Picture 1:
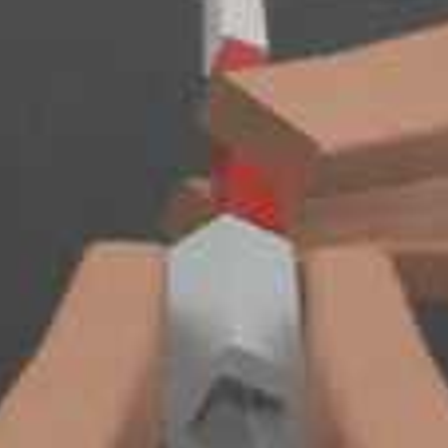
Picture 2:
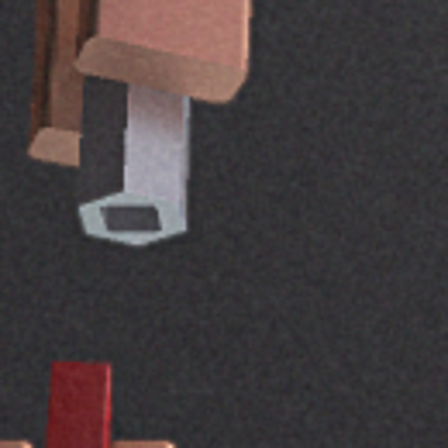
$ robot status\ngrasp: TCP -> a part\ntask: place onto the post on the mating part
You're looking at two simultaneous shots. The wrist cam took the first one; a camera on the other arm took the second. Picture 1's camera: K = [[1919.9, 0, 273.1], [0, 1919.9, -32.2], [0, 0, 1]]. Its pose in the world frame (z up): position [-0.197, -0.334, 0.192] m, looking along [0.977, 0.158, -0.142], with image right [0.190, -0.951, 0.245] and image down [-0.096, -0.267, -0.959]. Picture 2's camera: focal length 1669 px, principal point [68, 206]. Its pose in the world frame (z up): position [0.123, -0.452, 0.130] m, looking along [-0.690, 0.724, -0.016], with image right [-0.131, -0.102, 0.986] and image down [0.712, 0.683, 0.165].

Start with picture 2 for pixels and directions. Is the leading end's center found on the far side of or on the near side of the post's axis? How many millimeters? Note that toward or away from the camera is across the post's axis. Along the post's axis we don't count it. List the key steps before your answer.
Picture 2: leading end at [131, 219], post at [81, 374]
Picture 1: leading end at [230, 278], post at [248, 245]
Let g be the gap along the axis, d the offset away from picture 2's camera, and s the offset to the right in picture 2
s ≈ 4.8 mm
In picture 2 it looks 18.8 mm out along the axis: 0.92 g - 0.39 d + 0.01 s = 18.8
In picture 1 it looks -2.0 mm across the axis (right is positive): -0.93 d + 0.37 s = -2.0
Solving: g = 22.1 mm, d = 4.1 mm
Answer: 4.1 mm to the far side
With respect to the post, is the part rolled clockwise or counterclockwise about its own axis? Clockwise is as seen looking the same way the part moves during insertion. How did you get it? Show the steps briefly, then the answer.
Across its leading end, its midline runs from [80, 220] to [182, 217]
Matched to the post, that would run from [79, 217] to [182, 220]
So it's rolled about 5° clockwise
Answer: Clockwise
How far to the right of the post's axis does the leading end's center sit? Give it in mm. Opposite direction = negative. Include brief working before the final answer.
Leading end at [131, 219], post at [81, 374]
Gap along the axis ≈ 22.0 mm
Pushed straight on, it lands at [123, 390]
Its miss has a component of 42.5 px right
Scale that way ≈ 8.92 px/mm
Offset = 42.5 / 8.92 = 4.8 mm
Answer: 4.8
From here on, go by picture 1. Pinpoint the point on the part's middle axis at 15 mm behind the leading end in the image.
[233, 344]
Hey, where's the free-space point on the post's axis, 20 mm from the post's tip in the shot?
[253, 322]
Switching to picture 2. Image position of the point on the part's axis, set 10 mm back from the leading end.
[134, 147]
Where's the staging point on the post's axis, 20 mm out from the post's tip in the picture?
[90, 216]
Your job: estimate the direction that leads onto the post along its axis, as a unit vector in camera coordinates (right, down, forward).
[-0.06, 0.88, -0.48]
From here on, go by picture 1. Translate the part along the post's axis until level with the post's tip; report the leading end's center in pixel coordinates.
[227, 197]
